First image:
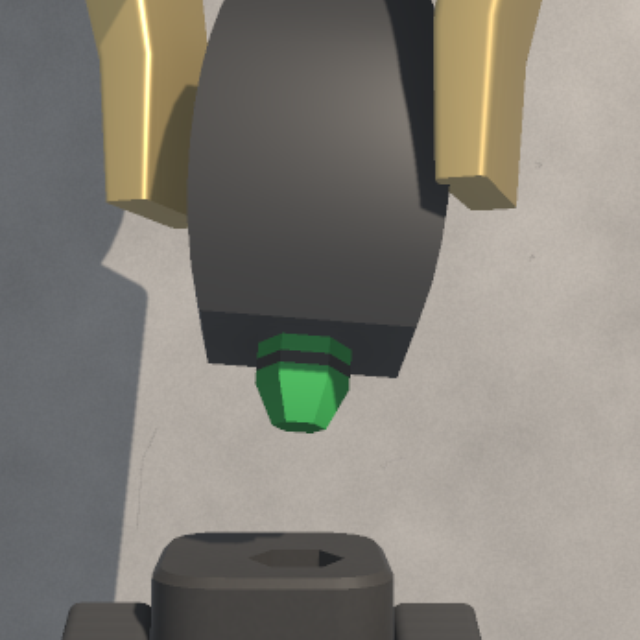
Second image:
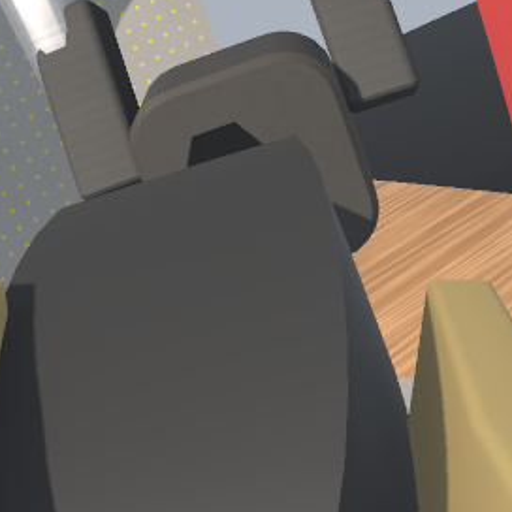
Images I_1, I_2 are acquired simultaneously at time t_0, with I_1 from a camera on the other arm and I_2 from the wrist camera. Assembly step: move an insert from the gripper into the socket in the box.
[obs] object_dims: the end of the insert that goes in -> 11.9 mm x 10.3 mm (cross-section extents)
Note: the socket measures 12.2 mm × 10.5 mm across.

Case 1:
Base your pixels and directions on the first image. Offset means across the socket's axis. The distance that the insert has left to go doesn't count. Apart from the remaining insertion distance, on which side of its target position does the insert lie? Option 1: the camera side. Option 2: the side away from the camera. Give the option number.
1
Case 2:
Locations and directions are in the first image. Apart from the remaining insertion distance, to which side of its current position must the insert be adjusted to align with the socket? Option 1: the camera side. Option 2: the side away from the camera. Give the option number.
2
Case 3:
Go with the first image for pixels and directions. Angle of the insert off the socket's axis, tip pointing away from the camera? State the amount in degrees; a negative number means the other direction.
-18
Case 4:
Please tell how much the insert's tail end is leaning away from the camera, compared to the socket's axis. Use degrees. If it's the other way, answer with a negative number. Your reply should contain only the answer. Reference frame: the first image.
18
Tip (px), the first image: [298, 427]
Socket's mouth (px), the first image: [296, 558]
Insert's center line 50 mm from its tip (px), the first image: [325, 73]
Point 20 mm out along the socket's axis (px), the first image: [297, 395]
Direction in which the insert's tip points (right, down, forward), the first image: [-0.07, 0.92, -0.39]
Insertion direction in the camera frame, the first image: [-0.01, 1.00, -0.09]
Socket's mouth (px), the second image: [227, 164]
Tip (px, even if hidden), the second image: [215, 194]
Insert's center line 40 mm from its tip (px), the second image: [216, 476]
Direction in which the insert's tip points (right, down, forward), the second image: [0.00, -0.75, 0.67]
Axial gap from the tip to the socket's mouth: 16.3 mm
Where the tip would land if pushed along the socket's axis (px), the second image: [221, 153]
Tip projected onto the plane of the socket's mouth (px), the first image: [297, 561]
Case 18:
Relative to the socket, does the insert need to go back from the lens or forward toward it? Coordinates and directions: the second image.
Back from the lens, 1.6 mm.
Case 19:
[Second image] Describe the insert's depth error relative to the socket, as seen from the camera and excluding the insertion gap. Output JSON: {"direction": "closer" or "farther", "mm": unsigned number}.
{"direction": "closer", "mm": 1.6}
